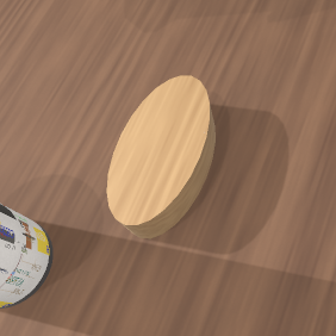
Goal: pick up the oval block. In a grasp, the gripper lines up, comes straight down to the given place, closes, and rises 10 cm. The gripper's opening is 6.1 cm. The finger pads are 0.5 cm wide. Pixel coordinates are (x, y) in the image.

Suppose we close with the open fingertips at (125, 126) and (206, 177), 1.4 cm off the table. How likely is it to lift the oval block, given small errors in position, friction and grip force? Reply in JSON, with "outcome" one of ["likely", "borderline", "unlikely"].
{"outcome": "likely"}
